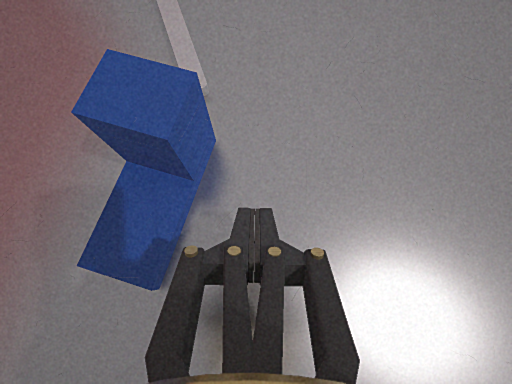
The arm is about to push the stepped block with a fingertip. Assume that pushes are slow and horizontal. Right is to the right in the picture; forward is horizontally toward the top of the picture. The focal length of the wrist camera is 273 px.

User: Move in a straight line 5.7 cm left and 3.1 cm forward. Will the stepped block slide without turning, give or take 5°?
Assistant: Yes.
